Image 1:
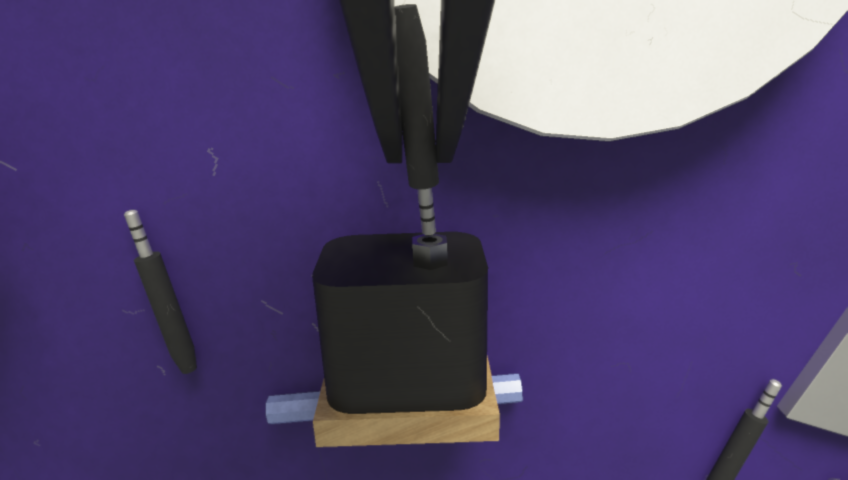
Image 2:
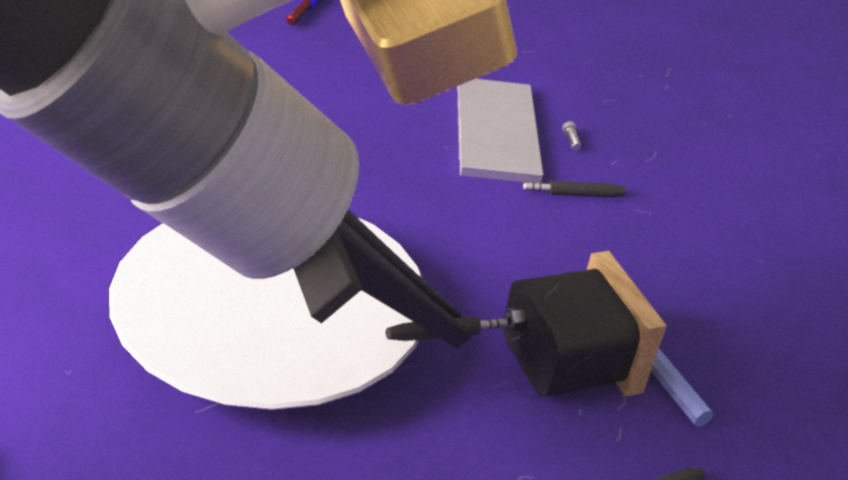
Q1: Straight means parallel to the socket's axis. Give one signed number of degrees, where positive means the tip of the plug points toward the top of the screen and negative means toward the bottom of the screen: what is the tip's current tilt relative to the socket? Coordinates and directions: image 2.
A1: -4
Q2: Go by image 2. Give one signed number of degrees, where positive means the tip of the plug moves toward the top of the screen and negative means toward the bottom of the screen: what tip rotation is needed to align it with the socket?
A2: 4
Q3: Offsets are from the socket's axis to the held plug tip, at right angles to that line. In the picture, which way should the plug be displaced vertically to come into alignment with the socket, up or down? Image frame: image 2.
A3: Up
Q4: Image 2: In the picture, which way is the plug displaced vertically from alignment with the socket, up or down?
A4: Down
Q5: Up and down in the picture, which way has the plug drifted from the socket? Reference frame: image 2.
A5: Down
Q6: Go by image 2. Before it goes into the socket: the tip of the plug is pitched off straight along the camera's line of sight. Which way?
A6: Away from the lens
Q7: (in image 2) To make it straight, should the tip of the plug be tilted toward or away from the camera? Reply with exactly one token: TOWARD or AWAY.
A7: TOWARD
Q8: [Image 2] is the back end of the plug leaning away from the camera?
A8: no
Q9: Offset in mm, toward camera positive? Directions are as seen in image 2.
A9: -1 mm
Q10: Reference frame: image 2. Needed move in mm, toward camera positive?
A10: 1 mm
